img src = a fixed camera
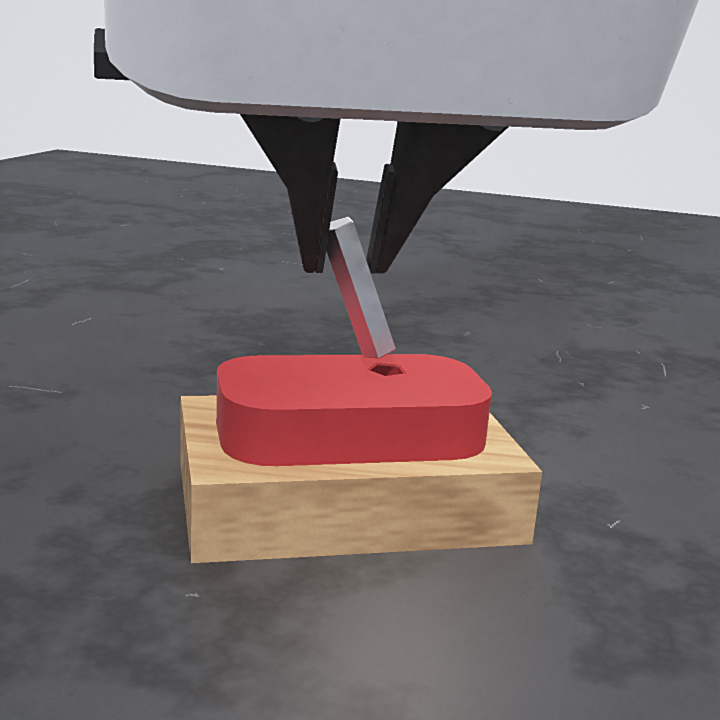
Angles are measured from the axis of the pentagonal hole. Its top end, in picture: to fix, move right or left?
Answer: right

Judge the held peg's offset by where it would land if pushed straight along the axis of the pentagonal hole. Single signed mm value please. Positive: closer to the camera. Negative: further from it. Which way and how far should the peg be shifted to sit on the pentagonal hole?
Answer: -2.2

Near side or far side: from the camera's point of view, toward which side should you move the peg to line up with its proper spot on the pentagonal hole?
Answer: Far side

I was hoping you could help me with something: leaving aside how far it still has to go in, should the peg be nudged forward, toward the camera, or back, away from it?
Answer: back

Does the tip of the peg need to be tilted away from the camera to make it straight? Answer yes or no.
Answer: no

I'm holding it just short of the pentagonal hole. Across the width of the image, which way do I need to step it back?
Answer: To the right.

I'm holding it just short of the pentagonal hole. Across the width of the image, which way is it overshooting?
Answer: To the left.

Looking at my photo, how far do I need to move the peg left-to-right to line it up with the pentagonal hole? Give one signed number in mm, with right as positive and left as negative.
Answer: +2.0 mm
